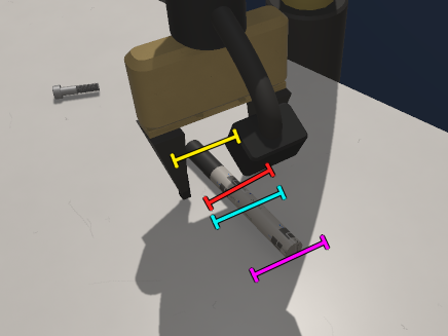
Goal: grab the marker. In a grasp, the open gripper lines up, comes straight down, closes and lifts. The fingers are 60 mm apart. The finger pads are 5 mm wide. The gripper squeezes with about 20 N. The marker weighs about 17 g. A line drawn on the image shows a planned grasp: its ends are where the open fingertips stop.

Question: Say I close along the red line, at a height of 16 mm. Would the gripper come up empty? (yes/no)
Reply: yes
